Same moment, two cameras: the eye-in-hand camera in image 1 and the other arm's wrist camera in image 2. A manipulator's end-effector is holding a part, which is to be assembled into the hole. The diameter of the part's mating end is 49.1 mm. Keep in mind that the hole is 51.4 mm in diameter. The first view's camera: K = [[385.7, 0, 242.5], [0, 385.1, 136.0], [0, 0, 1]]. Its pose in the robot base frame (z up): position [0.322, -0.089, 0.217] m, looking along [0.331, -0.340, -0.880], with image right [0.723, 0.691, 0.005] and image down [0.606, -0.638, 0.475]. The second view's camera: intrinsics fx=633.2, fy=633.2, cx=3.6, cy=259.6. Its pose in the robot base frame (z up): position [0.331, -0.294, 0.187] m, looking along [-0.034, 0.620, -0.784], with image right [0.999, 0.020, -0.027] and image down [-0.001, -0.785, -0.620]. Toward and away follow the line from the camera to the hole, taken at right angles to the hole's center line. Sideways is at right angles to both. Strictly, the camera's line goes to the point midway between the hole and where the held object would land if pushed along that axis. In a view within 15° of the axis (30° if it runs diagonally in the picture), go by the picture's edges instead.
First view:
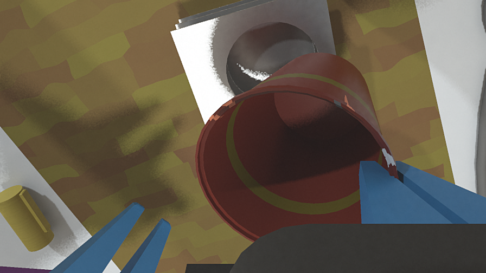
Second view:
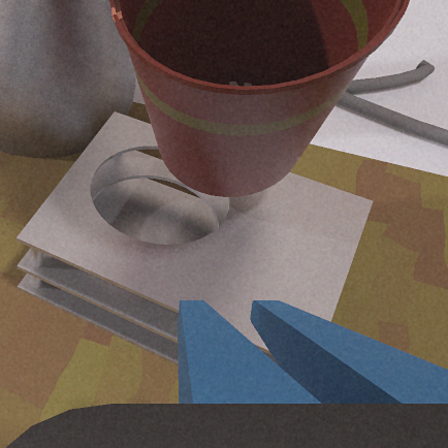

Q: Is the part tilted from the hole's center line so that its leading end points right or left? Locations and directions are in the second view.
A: right
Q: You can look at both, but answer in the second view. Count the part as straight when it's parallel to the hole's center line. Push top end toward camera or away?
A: away
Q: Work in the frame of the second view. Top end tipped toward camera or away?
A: toward
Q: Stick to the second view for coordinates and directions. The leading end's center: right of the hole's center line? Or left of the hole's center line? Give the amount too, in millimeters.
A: 18.6 mm right
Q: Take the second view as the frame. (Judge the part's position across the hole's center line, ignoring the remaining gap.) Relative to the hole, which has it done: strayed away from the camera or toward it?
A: away
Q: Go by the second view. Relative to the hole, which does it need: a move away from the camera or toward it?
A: toward
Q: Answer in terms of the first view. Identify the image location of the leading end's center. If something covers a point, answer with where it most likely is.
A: (319, 99)
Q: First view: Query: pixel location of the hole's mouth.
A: (273, 69)
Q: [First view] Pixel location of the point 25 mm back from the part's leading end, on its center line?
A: (311, 120)
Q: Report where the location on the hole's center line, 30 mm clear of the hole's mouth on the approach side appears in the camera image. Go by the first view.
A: (277, 89)
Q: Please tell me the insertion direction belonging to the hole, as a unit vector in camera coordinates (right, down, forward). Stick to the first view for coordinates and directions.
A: [-0.01, -0.47, 0.88]
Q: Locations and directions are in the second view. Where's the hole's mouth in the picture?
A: (159, 191)
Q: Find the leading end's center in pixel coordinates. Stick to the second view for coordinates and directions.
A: (228, 136)
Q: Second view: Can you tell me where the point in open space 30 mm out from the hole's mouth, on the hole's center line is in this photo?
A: (173, 129)
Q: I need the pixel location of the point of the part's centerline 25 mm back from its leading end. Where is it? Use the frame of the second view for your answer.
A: (235, 92)
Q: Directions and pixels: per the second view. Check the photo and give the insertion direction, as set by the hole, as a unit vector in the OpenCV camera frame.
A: [0.03, 0.62, 0.78]
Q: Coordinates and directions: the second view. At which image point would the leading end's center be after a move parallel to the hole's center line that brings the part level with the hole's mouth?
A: (216, 174)
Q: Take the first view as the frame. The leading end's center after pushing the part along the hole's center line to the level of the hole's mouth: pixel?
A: (313, 85)
